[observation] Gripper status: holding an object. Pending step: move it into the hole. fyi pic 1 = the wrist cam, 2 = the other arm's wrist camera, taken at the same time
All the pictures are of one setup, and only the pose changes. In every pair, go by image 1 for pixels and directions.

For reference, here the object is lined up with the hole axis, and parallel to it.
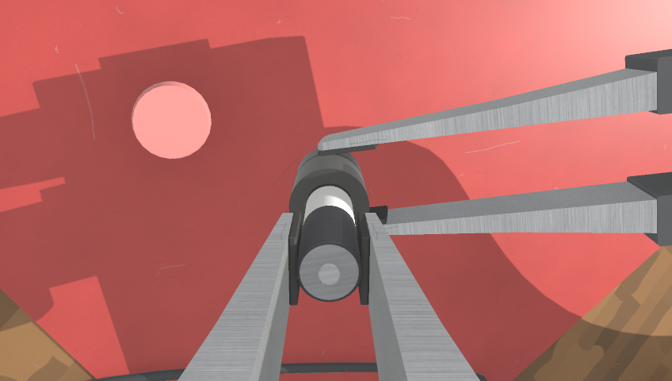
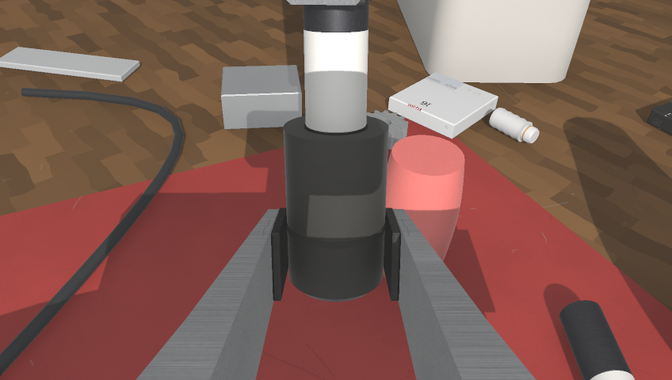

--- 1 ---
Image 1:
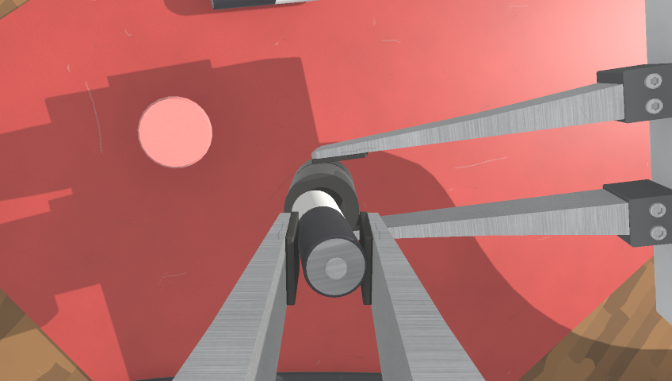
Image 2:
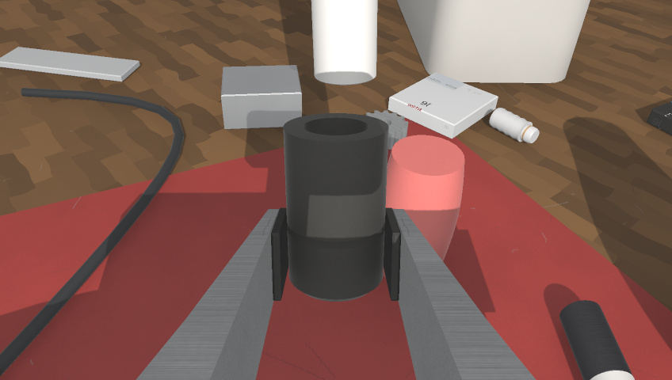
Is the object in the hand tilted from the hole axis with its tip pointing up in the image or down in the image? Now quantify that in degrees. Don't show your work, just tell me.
0°
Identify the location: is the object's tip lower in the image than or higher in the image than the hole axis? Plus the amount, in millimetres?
Higher, 2 mm
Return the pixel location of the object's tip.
(314, 212)
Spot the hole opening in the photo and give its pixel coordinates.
(321, 210)
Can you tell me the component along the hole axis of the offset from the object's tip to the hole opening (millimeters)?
11 mm

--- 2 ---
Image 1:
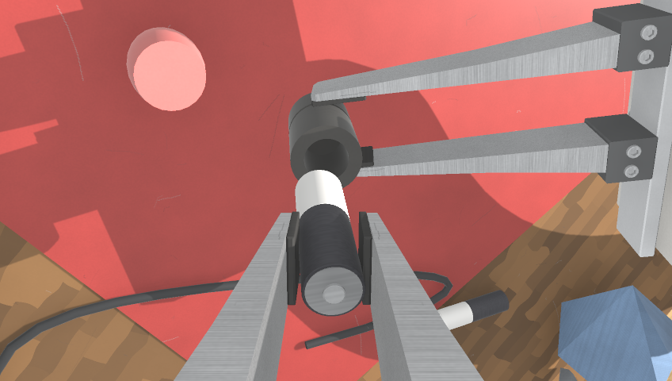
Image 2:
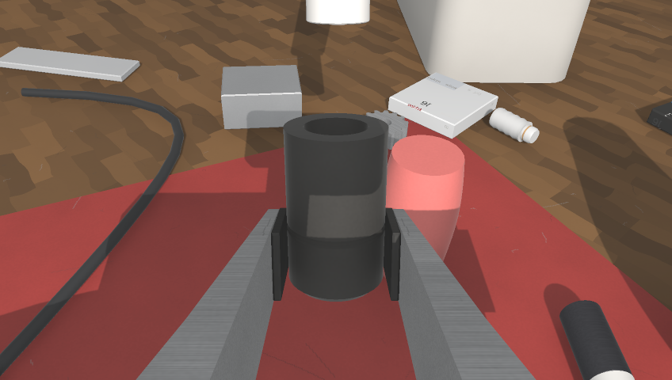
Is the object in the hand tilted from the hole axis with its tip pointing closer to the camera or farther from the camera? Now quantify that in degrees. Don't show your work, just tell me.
0°
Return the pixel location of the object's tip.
(318, 190)
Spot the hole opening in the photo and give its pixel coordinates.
(326, 159)
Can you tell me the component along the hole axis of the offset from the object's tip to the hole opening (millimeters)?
23 mm

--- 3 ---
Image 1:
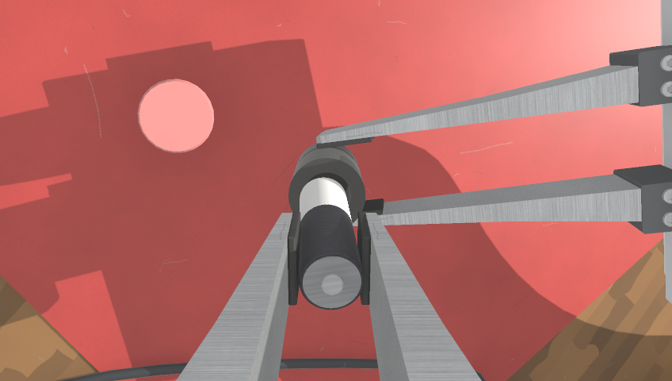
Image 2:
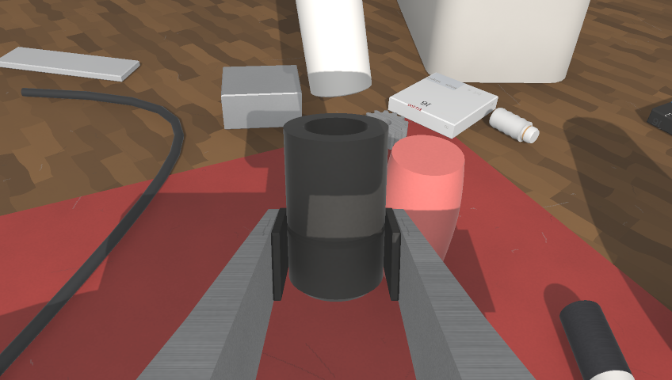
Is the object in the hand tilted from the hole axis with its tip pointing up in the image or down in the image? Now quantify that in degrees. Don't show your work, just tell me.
Up, 8°
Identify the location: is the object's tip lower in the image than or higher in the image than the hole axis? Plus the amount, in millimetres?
Higher, 1 mm
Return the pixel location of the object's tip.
(323, 199)
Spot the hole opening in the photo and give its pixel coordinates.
(327, 196)
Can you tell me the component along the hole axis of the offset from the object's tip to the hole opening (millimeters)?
8 mm

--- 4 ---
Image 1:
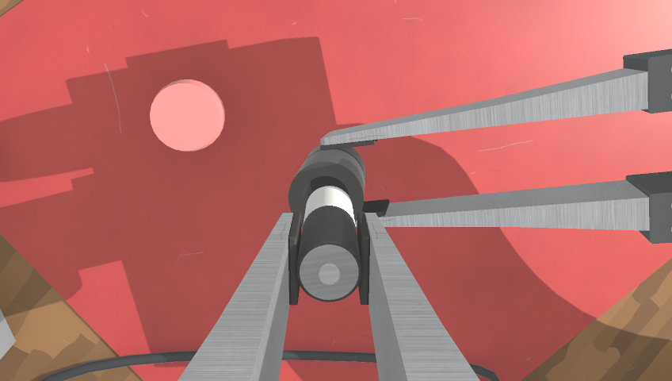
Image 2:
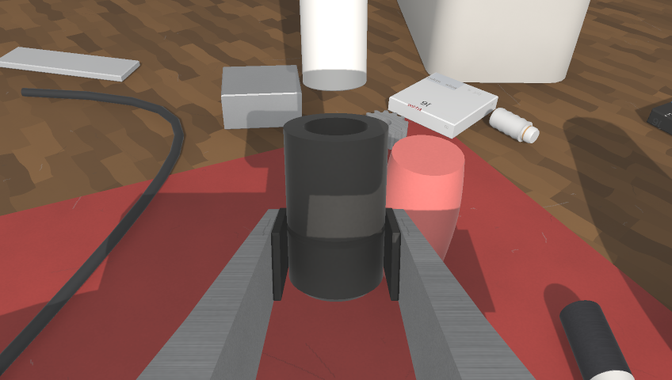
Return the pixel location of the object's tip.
(329, 208)
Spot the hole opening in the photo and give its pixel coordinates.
(325, 198)
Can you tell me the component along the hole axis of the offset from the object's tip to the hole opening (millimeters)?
11 mm

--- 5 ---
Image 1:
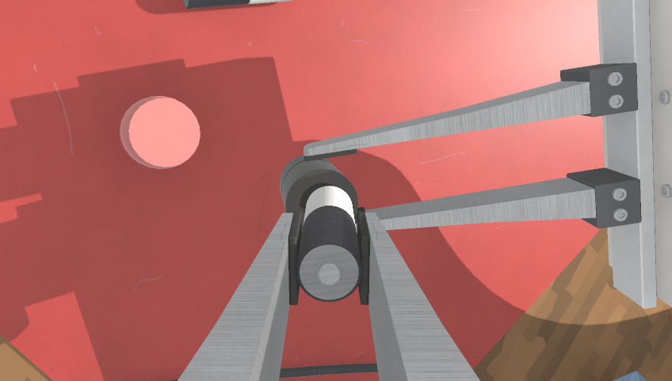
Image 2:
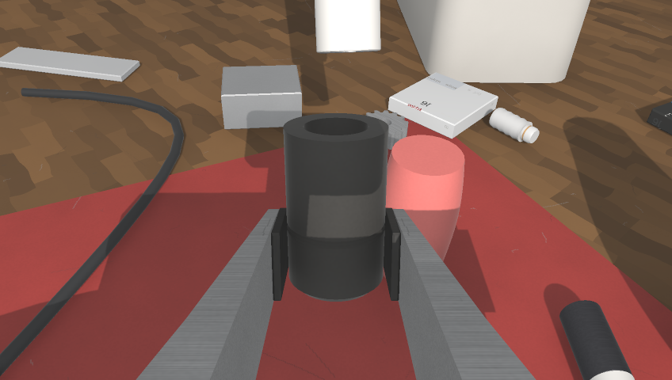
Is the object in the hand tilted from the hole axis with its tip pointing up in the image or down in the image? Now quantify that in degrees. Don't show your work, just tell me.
Up, 3°
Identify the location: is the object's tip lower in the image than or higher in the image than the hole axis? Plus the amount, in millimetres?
Higher, 3 mm
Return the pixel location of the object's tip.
(329, 208)
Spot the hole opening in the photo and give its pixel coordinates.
(322, 205)
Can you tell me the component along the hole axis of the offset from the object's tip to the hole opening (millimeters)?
17 mm
